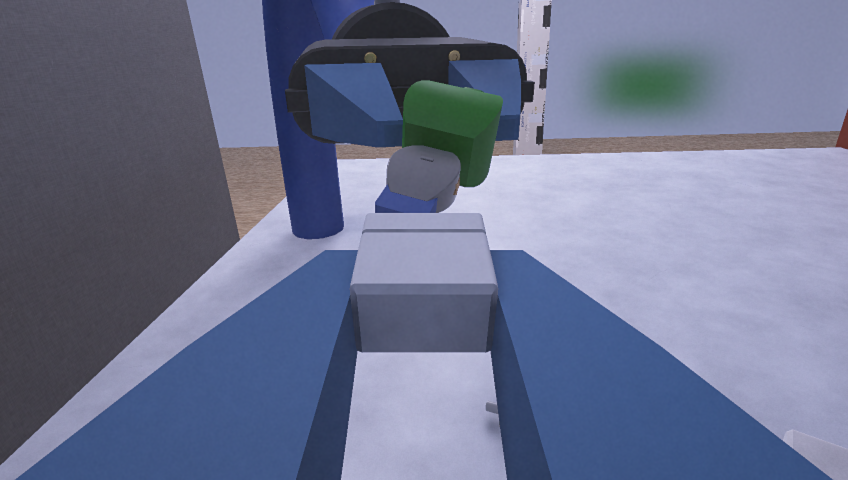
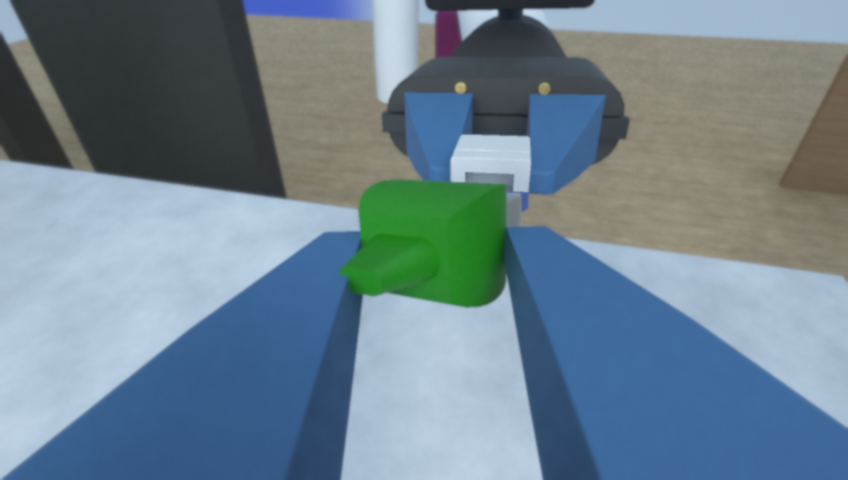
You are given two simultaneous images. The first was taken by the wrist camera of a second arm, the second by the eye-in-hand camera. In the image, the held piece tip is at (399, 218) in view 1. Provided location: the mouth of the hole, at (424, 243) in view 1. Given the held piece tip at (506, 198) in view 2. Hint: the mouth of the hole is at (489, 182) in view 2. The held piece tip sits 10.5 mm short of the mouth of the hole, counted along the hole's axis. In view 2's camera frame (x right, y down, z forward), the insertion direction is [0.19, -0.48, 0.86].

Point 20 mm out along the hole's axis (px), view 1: (424, 198)
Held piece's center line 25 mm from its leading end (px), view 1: (434, 159)
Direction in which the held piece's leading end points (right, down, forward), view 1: [-0.32, 0.64, -0.70]
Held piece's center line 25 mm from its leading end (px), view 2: (468, 219)
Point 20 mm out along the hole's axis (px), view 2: (484, 211)
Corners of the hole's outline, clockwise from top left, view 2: (465, 171), (514, 173), (513, 193), (464, 190)
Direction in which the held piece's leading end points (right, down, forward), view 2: [0.50, -0.27, 0.83]
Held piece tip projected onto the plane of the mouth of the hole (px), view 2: (508, 183)
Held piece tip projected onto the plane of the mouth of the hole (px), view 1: (397, 243)
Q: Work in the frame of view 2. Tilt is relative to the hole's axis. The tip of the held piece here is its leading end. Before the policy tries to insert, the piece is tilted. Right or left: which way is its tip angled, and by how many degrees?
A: Right, 20 degrees
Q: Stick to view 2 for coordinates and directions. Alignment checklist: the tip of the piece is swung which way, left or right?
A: right
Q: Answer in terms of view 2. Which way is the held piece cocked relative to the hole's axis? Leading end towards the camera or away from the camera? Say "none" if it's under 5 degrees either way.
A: Away
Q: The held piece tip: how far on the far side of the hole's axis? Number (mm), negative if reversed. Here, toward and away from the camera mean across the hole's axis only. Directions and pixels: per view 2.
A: -0.3
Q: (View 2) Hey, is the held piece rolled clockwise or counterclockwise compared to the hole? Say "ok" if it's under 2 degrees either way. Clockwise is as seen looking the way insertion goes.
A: Counterclockwise
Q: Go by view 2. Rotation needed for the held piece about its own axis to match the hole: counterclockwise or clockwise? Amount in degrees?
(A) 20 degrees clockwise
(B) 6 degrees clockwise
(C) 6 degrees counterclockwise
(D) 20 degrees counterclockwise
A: B
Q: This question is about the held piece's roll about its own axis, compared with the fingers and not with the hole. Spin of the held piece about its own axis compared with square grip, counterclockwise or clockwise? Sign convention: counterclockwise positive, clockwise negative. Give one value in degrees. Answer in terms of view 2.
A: 1
